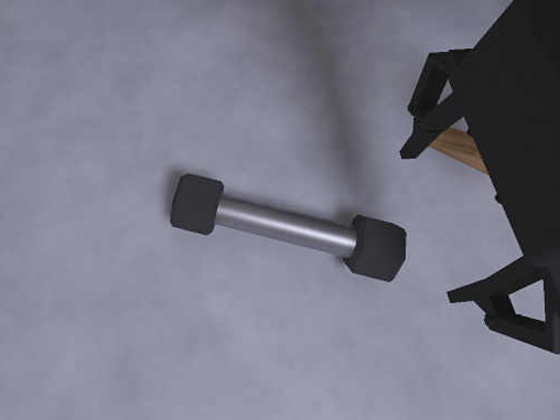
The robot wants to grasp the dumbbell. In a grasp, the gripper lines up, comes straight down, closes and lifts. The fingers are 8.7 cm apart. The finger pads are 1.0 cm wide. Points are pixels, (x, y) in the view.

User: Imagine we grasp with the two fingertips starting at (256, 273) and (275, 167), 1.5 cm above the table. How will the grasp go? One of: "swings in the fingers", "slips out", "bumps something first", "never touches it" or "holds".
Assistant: holds
